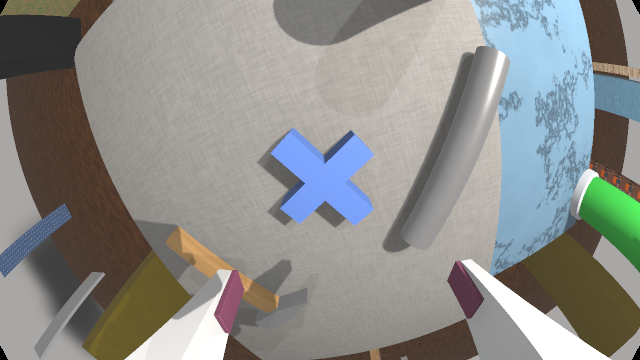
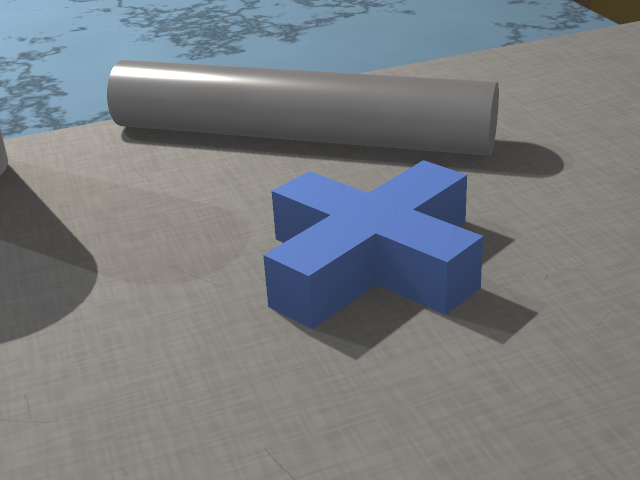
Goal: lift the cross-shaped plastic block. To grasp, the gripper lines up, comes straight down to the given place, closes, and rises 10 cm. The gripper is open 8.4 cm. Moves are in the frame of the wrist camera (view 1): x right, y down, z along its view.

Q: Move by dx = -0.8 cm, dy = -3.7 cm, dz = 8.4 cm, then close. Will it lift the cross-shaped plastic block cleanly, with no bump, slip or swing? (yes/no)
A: no

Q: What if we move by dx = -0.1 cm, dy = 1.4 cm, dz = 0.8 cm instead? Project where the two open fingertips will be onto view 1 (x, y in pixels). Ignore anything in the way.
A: [249, 299] and [435, 291]

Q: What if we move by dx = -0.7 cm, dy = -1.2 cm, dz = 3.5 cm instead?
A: [249, 230] and [408, 227]

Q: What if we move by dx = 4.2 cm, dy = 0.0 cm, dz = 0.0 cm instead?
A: [351, 283] and [514, 255]
